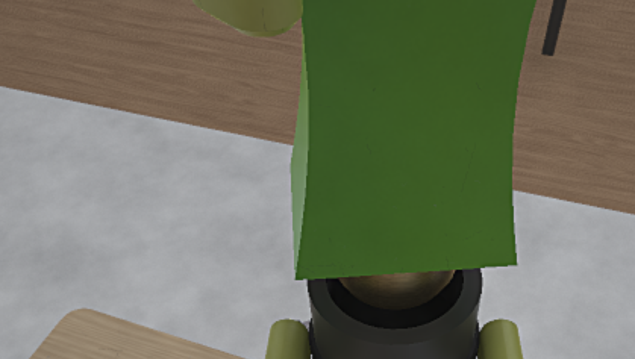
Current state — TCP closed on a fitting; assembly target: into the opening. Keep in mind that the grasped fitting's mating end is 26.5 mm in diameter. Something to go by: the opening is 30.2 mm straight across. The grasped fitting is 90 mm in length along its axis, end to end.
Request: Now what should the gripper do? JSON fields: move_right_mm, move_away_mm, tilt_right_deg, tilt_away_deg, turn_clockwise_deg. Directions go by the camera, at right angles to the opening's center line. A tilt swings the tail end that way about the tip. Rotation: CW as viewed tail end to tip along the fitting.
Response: {"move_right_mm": 0.3, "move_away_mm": -0.3, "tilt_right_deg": -1, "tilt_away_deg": 0, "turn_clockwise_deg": 0}
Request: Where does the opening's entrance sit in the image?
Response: x=394, y=276
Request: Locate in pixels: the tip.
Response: x=393, y=270
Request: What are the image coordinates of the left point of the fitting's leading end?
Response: x=341, y=269
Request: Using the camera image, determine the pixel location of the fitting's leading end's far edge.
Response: x=394, y=235
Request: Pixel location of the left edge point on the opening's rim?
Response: x=326, y=275
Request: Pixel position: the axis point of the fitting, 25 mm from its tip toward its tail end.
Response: x=397, y=173
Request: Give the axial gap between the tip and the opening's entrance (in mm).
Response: 1.5
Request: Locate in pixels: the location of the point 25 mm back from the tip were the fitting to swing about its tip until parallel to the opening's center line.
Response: x=394, y=174
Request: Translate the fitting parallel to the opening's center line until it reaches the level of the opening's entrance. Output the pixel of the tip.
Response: x=393, y=275
